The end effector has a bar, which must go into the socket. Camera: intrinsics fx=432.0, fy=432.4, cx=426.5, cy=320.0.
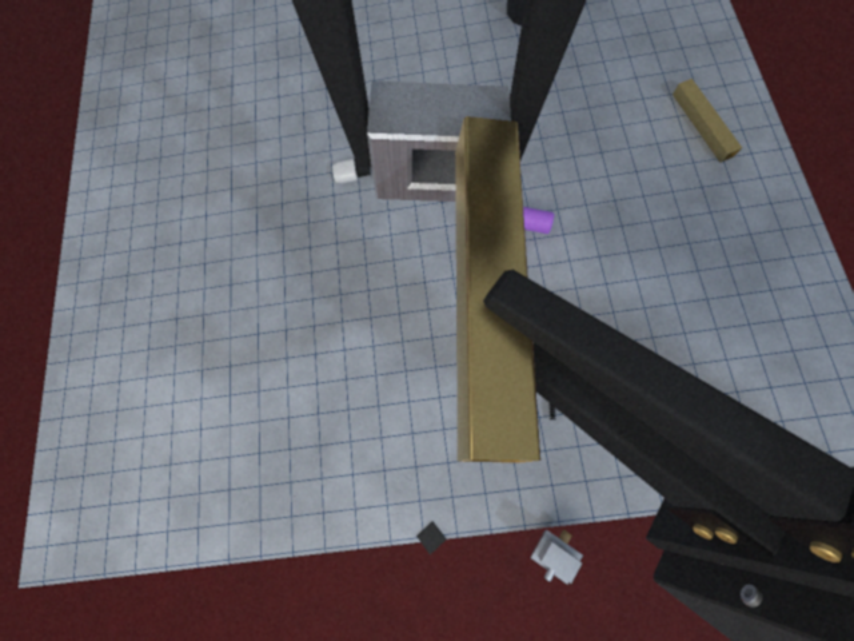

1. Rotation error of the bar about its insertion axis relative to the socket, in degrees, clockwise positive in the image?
+5
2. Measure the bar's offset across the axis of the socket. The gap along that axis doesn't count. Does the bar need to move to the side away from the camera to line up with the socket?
Yes
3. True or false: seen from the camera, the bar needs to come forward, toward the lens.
False
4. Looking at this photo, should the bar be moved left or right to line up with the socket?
It should be moved left.
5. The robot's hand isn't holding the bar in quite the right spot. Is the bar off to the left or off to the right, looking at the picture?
It's off to the right.
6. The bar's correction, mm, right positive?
-14.6 mm
